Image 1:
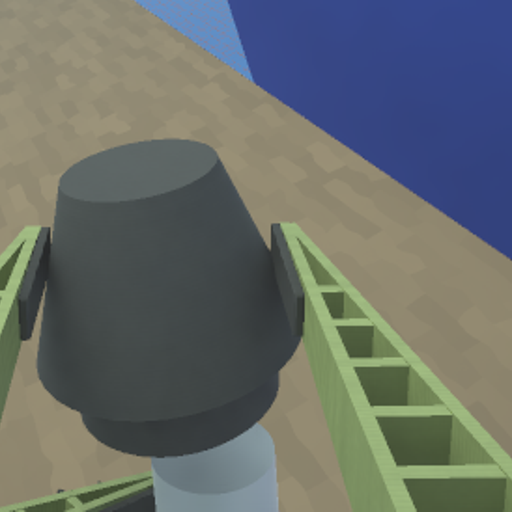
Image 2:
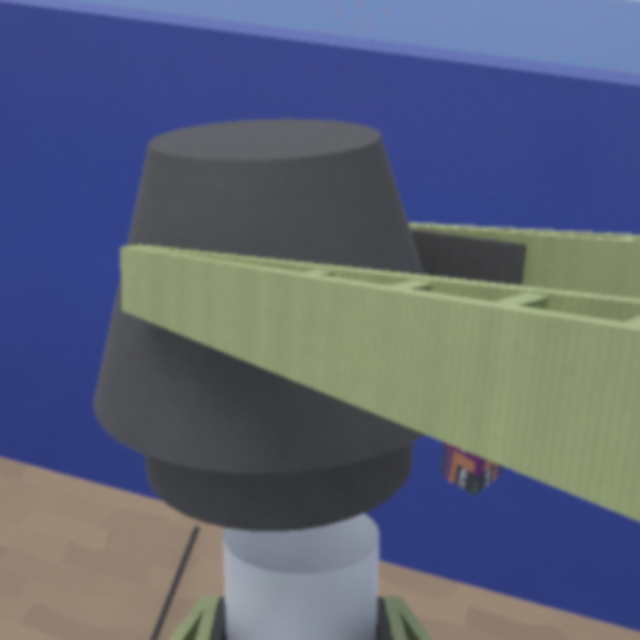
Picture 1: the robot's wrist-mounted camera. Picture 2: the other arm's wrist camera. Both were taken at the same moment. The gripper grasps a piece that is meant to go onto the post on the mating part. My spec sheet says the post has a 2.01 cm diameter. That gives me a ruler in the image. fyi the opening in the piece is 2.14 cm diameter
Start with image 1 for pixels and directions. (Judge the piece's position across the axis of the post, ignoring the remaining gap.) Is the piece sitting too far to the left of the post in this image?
Yes
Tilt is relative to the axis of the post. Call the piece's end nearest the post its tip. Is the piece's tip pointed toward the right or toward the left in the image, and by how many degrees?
Toward the right, 5°
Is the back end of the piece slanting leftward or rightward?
It slants leftward.
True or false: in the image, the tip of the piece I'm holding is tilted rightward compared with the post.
True
